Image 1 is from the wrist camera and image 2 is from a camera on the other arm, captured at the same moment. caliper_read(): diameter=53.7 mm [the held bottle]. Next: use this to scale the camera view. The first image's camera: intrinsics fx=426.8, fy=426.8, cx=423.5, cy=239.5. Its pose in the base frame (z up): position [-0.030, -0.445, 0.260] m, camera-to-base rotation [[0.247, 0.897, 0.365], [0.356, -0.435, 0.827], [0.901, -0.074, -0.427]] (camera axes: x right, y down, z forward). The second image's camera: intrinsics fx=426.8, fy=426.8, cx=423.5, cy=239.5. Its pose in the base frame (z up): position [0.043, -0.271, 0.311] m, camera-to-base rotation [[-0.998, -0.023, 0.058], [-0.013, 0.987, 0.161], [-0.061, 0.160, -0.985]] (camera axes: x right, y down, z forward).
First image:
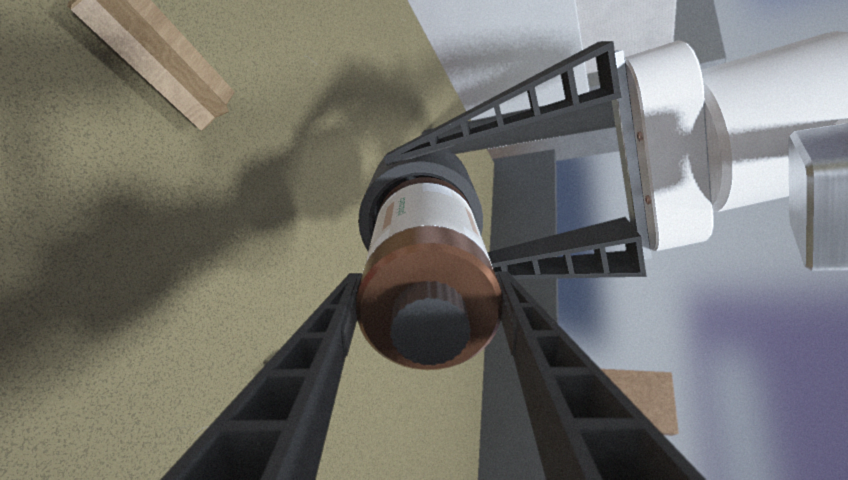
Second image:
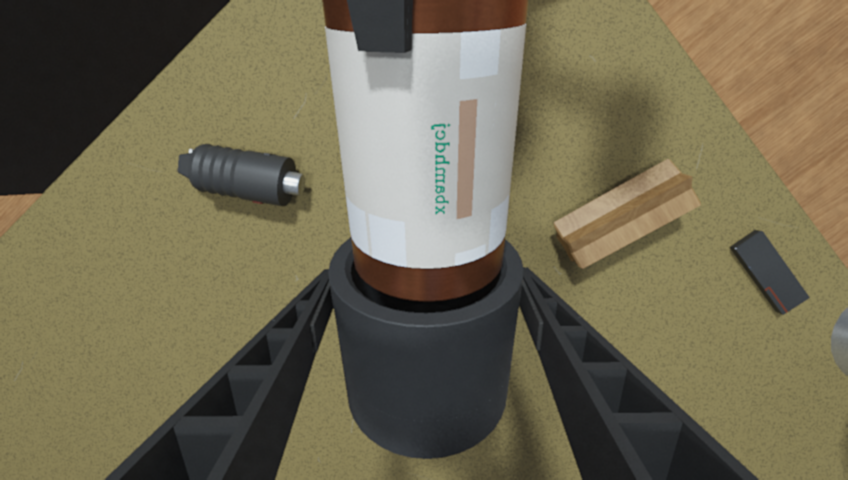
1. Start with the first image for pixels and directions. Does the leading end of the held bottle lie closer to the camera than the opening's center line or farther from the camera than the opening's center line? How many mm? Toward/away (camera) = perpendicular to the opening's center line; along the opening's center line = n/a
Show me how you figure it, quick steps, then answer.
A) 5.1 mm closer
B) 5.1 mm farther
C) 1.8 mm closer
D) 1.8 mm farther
The first image: leading end at [425, 222], opening at [420, 223]
The second image: leading end at [428, 257], opening at [425, 260]
Let g be the gap along the axis, d the offset away from the first image's camera, and s the offset to the right in the first image
s ≈ 2.5 mm
In the first image it looks -0.7 mm out along the axis: 0.34 g + 0.94 d - 0.01 s = -0.7
In the second image it looks 0.9 mm out along the axis: 0.83 g + 0.17 d - 0.53 s = 0.9
Solving: g = 3.1 mm, d = -1.8 mm
Final answer: C

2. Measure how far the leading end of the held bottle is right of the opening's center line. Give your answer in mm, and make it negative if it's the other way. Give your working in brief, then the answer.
Leading end at [425, 222], opening at [420, 223]
Gap along the axis ≈ 3.0 mm
Pushed straight in, it lands at [425, 220]
Its miss has a component of 4.4 px right
Scale that way ≈ 1.73 px/mm
Offset = 4.4 / 1.73 = 2.5 mm
Final answer: 2.5
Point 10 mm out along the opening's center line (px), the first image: [420, 230]
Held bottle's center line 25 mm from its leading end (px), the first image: [425, 239]
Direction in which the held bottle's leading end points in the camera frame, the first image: [-0.01, -0.38, 0.93]
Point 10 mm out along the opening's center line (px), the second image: [425, 237]
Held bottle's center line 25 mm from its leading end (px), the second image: [427, 196]
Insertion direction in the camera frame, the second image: [0.01, 0.86, 0.51]
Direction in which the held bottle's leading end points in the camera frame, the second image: [0.02, 0.85, 0.52]
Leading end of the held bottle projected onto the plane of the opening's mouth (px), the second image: [428, 264]

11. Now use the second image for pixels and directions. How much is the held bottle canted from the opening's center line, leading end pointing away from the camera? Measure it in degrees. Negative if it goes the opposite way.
1
